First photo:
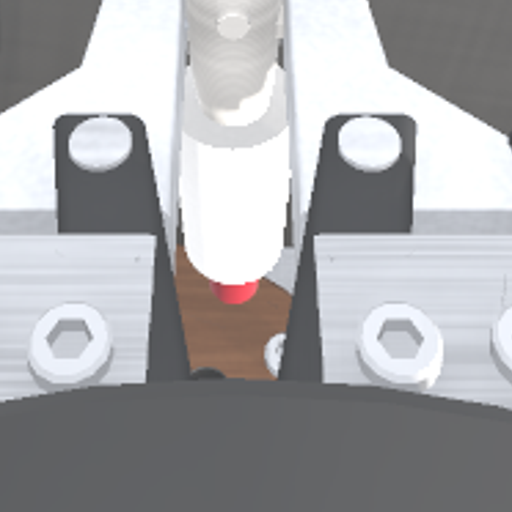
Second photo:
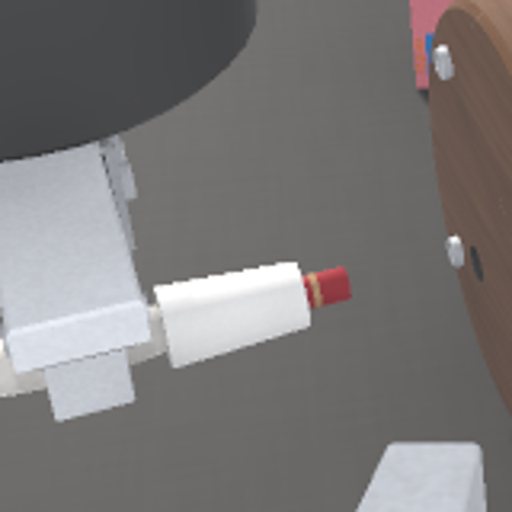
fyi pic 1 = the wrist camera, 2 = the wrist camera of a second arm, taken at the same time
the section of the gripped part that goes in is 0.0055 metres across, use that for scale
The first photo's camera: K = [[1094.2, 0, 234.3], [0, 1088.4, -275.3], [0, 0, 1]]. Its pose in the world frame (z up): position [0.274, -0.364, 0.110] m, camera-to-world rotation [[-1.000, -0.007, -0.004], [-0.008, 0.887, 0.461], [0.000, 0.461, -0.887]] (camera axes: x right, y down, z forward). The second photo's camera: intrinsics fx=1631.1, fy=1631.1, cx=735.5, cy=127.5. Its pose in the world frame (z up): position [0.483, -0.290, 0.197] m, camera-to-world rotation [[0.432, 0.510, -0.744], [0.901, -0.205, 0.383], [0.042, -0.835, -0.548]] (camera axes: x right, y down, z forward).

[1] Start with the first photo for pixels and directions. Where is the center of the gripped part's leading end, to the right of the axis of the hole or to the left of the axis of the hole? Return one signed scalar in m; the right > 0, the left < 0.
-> +0.0032

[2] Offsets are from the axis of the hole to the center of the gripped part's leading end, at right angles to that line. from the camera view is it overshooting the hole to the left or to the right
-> to the right
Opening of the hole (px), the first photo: [205, 392]
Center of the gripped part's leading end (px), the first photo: [233, 282]
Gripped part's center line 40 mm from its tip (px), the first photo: [233, 13]
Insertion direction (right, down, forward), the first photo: [-0.01, 0.89, 0.46]
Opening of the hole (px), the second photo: [476, 264]
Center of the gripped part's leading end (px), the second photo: [346, 282]
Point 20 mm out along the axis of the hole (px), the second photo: [356, 294]
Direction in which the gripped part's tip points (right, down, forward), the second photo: [0.90, -0.21, 0.39]
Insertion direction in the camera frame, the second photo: [0.90, -0.21, 0.38]
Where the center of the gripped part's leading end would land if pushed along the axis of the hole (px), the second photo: [470, 252]
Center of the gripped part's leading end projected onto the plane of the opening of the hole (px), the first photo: [232, 393]
